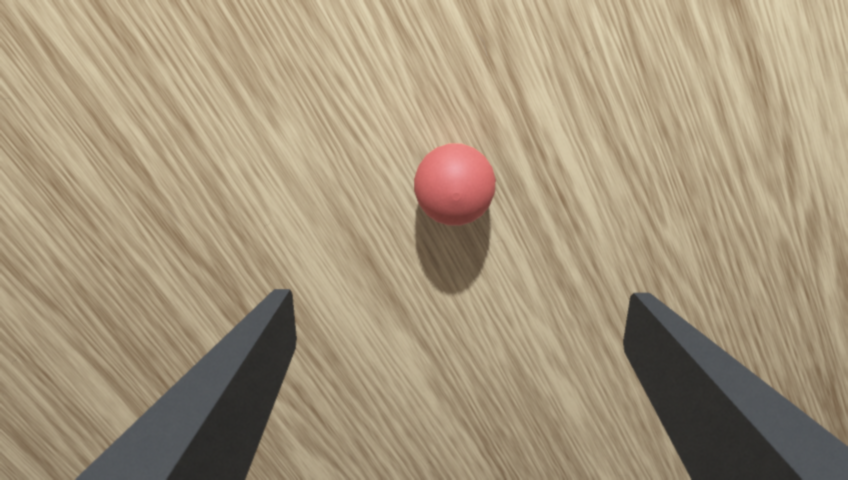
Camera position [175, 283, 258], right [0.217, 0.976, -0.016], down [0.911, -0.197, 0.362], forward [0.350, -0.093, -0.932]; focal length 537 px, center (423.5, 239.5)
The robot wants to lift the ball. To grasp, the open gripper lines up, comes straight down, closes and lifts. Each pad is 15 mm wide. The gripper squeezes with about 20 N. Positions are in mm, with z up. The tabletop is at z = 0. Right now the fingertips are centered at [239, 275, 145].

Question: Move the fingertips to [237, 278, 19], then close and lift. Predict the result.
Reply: It's held firmly, and lifts cleanly.
